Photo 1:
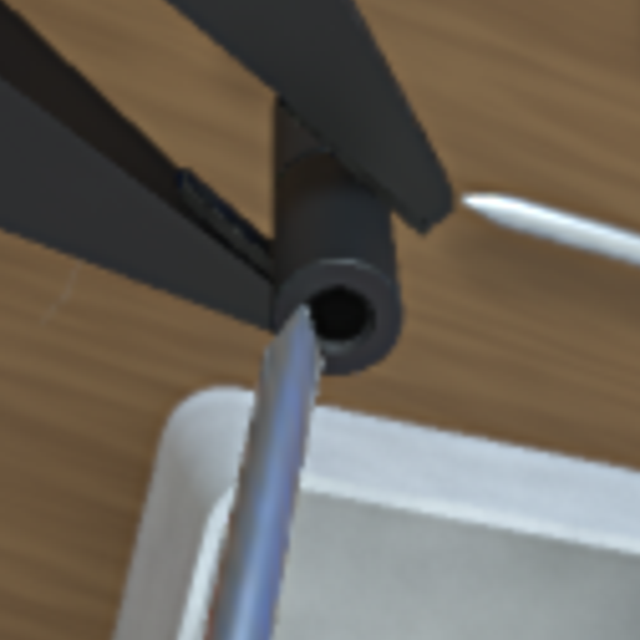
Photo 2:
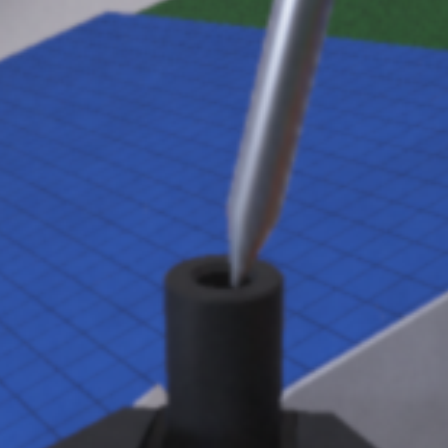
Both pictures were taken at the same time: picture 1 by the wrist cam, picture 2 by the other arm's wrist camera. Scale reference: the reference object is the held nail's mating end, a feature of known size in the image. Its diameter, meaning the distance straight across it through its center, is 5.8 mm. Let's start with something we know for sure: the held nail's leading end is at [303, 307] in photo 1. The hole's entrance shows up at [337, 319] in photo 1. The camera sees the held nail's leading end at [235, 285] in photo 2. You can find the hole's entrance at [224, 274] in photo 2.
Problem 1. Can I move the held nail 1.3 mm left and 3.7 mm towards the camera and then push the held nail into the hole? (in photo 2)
No. That move goes the wrong way. Tilt the held nail's tail end 12° left, pivoting on its tip. Shift the held nail 1.3 mm left and 3.7 mm away from the camera. Then slide it straight in.
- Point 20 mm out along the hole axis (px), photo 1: [343, 419]
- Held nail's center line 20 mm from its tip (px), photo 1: [278, 434]
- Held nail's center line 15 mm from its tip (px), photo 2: [266, 156]
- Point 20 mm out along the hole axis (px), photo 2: [223, 100]
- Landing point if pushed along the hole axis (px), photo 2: [235, 287]
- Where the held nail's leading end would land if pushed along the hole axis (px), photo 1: [303, 305]
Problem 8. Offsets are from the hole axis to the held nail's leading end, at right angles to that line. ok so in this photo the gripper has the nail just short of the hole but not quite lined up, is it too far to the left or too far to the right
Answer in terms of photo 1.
too far to the left
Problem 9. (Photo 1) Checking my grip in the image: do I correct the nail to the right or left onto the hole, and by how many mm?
Right, 3.5 mm
